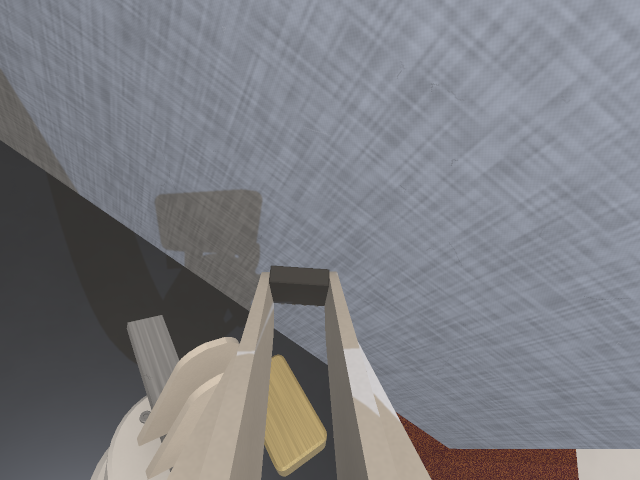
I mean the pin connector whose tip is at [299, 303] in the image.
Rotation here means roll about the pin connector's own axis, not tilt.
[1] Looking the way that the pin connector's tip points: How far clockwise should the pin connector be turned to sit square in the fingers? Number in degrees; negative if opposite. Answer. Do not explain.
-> -4

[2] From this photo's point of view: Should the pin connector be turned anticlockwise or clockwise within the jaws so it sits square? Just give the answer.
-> anticlockwise

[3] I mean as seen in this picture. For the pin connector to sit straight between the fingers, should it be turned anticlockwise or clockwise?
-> anticlockwise
